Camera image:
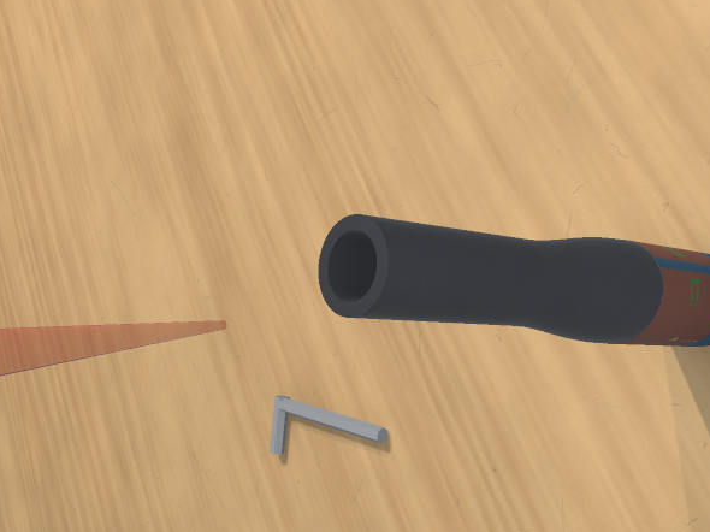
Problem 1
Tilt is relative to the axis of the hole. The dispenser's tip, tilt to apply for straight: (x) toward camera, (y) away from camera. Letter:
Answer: y
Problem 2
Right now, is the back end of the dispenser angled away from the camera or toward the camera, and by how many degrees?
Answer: Away from the camera, 2 degrees
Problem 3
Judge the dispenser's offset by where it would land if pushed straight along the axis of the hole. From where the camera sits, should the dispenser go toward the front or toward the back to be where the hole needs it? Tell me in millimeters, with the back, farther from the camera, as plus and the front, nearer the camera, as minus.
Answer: -12 mm
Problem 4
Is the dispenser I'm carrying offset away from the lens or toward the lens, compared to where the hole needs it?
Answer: It's offset away from the lens.
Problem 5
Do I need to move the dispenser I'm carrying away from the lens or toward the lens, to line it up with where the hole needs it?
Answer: I need to move it toward the lens.
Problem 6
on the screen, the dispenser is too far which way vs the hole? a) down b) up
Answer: a
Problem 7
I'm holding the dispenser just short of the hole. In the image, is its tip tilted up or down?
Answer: Up
